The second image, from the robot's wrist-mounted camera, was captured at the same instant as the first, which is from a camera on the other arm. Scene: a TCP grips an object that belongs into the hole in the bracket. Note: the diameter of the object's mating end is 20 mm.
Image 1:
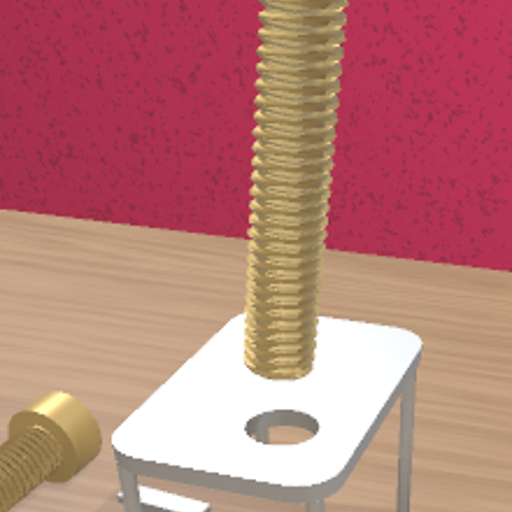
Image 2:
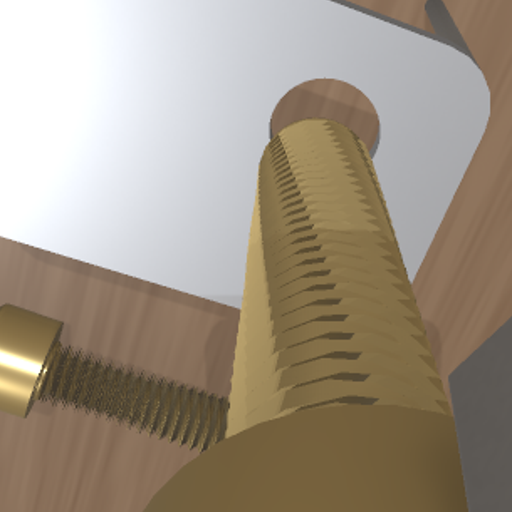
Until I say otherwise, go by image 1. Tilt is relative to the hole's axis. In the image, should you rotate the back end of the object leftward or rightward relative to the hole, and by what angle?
Leftward, 6°
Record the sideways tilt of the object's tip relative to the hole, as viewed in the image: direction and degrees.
Left, 6°
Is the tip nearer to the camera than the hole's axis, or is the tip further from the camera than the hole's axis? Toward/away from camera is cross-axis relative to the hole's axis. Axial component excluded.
Further
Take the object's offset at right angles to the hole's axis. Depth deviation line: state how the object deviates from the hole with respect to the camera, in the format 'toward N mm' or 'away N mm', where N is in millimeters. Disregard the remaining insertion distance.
away 1.5 mm
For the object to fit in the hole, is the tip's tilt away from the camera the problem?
Yes
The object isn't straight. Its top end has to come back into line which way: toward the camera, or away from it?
away
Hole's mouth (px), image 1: (282, 427)
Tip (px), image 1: (278, 364)
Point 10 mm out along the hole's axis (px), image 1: (280, 395)
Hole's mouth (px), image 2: (324, 132)
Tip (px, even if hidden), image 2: (315, 171)
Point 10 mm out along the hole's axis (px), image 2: (324, 151)
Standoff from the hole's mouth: 18.5 mm
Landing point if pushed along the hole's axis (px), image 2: (317, 134)
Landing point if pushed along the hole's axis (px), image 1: (281, 424)
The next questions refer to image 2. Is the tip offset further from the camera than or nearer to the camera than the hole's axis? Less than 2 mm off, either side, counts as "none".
none
